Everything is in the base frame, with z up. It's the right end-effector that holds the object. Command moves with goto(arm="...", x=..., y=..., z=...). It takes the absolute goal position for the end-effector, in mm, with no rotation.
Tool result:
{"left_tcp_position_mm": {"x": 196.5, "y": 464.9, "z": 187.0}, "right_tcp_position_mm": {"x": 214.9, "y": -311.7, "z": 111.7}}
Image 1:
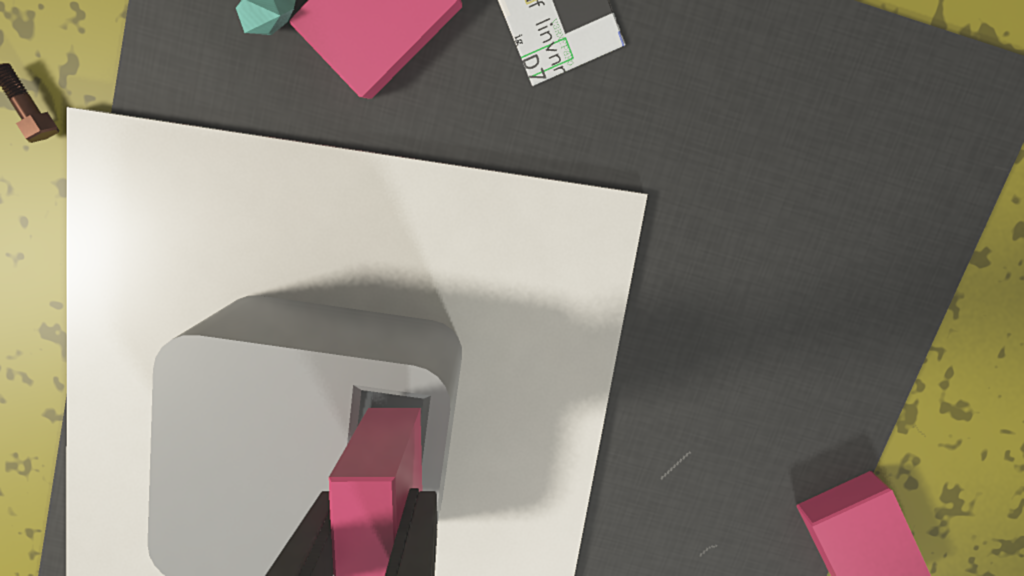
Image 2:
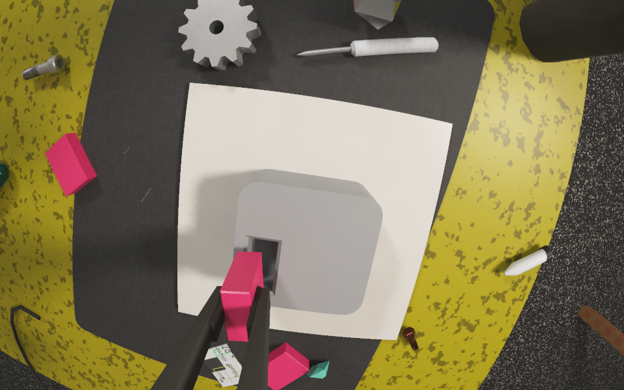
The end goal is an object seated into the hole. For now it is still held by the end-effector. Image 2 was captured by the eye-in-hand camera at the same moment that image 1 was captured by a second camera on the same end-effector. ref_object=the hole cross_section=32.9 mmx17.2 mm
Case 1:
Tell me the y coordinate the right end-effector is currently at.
-311.7 mm
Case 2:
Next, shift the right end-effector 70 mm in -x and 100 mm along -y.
goto(arm="right", x=144.9, y=-411.7, z=111.7)
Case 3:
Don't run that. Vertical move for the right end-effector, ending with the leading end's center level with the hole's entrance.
goto(arm="right", x=214.9, y=-311.7, z=104.6)
